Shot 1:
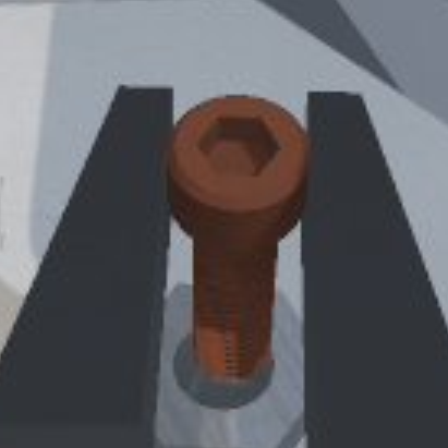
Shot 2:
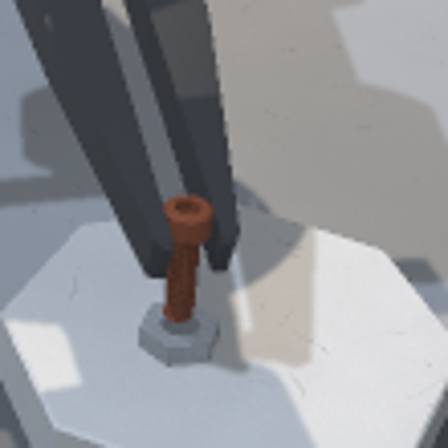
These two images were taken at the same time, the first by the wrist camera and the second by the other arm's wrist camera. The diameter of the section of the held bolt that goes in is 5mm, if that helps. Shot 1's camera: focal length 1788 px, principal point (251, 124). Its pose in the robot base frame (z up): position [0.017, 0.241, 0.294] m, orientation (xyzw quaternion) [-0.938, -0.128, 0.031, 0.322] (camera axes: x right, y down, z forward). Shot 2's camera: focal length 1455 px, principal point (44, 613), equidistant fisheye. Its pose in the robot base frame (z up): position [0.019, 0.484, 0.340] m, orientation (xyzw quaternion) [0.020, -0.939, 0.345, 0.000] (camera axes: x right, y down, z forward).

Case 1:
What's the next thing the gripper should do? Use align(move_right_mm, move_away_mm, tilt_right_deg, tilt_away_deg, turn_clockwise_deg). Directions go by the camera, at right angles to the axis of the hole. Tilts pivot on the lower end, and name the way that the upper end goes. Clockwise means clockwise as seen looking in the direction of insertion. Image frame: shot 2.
align(0.5, 0.2, 0, 0, 0)
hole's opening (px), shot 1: (223, 364)
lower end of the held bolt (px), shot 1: (232, 347)
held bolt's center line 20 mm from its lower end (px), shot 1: (238, 157)
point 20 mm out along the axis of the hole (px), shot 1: (227, 180)
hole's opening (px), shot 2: (180, 323)
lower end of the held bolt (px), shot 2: (178, 314)
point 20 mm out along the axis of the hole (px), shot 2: (190, 223)
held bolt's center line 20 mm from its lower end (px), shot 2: (187, 212)
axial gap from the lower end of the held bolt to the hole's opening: 2.1 mm
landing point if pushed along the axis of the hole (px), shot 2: (177, 324)
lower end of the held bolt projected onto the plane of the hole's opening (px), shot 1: (231, 364)
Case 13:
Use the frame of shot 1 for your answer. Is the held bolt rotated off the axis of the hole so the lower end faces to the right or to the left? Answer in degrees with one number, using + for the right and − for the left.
0
